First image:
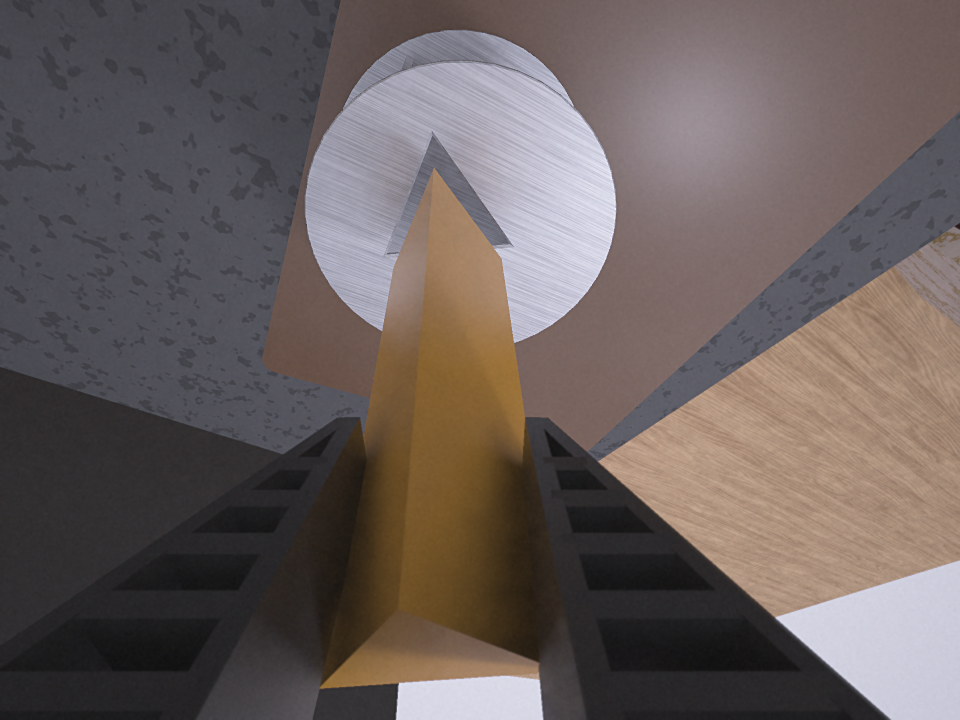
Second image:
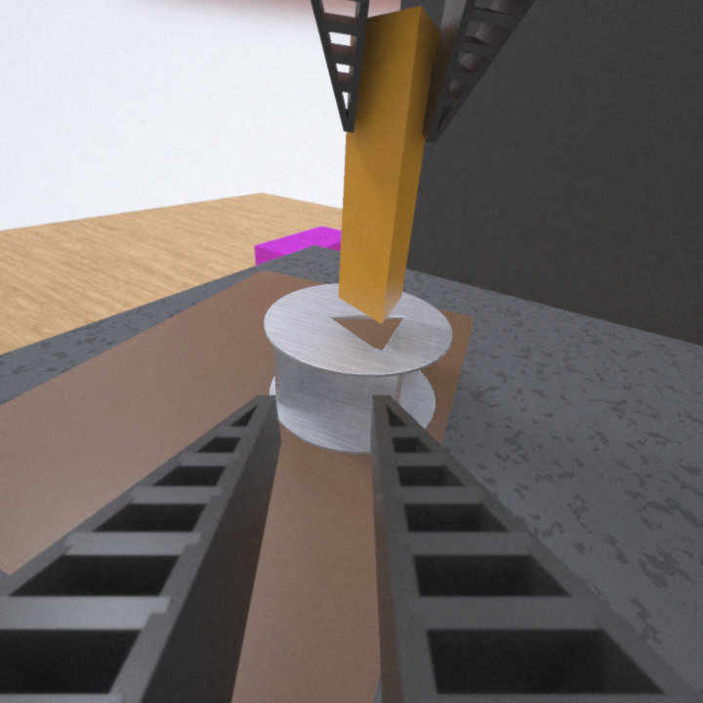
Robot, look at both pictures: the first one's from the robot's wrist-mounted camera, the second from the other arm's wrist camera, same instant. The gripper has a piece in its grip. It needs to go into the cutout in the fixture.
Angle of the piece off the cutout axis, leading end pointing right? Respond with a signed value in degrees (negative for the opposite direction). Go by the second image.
0
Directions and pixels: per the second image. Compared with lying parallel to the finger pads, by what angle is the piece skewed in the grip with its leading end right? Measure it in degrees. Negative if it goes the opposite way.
2
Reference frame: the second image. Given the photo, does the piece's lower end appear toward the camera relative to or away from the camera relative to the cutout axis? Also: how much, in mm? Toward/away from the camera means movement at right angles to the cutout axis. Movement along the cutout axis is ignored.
Toward, 1 mm
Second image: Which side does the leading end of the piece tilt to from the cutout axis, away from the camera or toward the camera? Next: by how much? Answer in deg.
0°
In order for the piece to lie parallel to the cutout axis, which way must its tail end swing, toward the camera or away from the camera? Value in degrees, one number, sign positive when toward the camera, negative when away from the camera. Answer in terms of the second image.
0
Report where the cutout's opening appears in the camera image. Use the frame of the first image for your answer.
(443, 216)
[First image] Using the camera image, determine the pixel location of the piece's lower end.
(443, 234)
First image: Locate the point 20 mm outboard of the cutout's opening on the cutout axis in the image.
(442, 243)
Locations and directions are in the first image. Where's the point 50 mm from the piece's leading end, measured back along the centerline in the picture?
(440, 324)
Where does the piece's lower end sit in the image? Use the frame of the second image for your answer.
(373, 305)
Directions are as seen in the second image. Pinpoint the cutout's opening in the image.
(371, 326)
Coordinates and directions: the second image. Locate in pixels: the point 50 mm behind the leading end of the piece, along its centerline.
(382, 219)
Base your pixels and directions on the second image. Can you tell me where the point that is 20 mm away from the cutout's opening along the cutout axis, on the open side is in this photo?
(375, 297)
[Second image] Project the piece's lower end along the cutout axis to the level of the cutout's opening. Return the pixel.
(371, 327)
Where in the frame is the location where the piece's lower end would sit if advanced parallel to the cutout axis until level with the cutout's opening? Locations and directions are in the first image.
(444, 215)
